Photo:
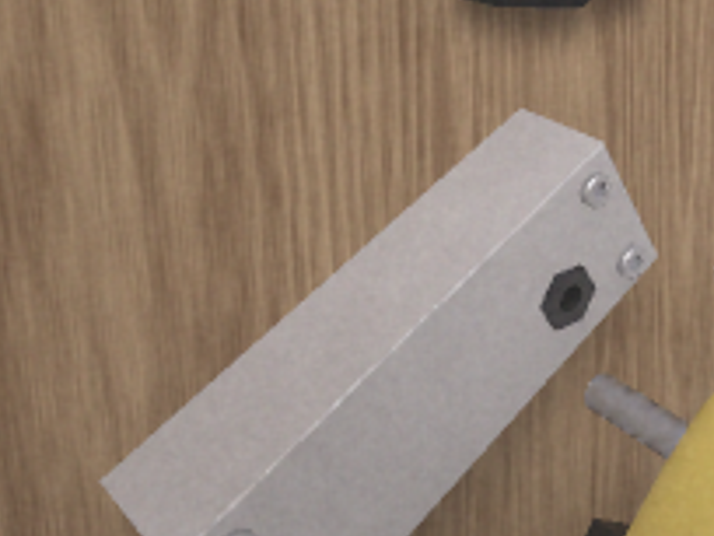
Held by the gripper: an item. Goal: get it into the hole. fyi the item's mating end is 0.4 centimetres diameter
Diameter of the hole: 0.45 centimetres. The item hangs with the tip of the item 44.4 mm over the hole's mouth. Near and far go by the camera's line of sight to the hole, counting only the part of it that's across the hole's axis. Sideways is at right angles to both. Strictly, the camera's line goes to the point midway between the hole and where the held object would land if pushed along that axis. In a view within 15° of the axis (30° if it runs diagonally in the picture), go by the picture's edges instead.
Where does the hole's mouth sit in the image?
(571, 299)

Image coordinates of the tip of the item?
(595, 388)

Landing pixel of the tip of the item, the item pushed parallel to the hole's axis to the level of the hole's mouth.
(376, 249)

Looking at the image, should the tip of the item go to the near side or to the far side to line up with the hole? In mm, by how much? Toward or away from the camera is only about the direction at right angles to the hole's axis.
far side, 38.8 mm

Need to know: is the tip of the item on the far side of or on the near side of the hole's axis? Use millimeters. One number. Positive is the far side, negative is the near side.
-38.8
